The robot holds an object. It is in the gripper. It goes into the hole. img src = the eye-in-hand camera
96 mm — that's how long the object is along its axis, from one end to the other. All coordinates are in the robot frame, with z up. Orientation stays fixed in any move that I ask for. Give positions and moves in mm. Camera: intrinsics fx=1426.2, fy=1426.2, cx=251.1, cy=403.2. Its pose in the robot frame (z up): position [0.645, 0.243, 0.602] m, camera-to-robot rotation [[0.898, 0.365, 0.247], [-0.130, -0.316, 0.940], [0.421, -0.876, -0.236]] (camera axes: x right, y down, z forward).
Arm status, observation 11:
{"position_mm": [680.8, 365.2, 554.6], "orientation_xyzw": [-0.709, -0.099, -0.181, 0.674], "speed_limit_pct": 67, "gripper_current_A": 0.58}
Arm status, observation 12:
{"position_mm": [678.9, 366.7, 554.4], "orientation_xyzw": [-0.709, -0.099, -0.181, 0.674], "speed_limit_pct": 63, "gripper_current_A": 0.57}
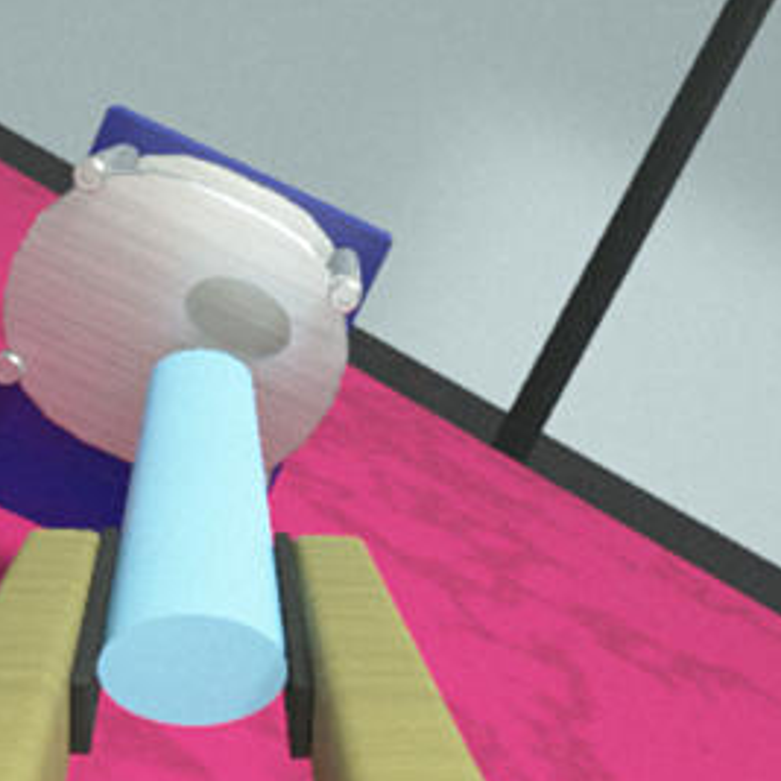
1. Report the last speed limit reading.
63%
